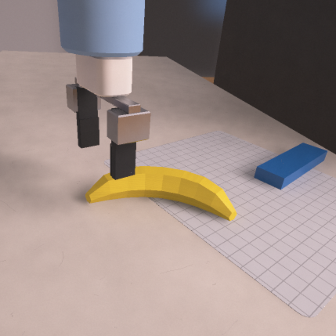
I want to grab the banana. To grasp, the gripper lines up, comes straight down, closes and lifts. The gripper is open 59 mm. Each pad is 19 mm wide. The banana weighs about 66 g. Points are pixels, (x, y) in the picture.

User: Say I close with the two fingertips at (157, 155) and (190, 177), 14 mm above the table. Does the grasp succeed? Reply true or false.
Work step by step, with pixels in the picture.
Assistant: Way in: a finger hits the banana at (189, 172).
Answer: false
